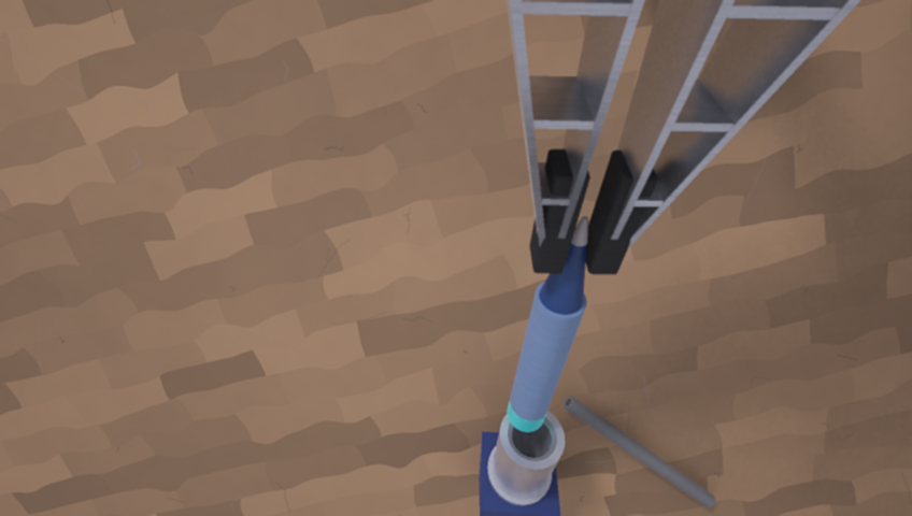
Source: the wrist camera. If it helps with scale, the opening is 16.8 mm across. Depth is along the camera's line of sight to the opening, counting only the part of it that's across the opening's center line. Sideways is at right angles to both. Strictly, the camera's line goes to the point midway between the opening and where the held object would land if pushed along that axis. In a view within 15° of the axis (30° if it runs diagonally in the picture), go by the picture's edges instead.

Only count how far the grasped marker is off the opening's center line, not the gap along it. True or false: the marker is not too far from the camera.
False
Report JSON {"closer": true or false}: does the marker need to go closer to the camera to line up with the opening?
{"closer": true}
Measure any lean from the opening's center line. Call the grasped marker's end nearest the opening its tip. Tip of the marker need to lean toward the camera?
No
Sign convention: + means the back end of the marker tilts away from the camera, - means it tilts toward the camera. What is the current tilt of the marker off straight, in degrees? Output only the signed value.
+3
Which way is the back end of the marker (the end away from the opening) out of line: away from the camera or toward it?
Away from the camera
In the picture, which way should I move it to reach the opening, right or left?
right
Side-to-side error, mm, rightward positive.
-5 mm
